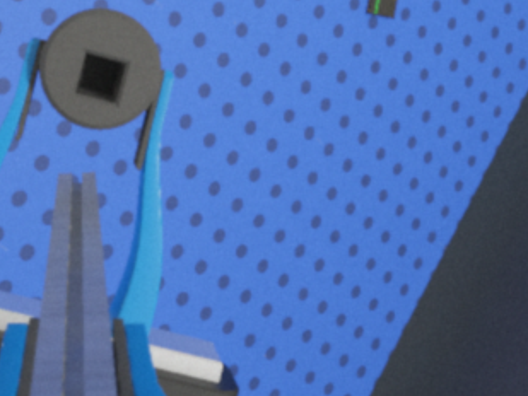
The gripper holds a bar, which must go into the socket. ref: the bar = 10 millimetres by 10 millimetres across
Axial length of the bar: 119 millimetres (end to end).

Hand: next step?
Turn the bar 17° clockwise, as seen from its back end. Move the bar 7 mm right and 29 mm up in the image. Then guide it straight in.
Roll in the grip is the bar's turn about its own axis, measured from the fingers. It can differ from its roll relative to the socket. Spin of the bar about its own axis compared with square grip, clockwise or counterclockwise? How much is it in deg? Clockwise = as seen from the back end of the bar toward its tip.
3° counterclockwise
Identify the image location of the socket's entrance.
(100, 78)
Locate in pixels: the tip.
(77, 191)
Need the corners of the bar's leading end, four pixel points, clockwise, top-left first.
(58, 173), (95, 171), (97, 208), (59, 210)
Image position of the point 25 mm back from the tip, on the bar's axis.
(77, 217)
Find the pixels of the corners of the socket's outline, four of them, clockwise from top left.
(85, 52), (126, 63), (115, 104), (74, 93)
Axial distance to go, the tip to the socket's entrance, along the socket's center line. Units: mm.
Unclear when looking along the axis: probably 0 to 21 mm. A side view would help.
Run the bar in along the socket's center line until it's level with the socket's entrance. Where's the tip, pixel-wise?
(77, 182)
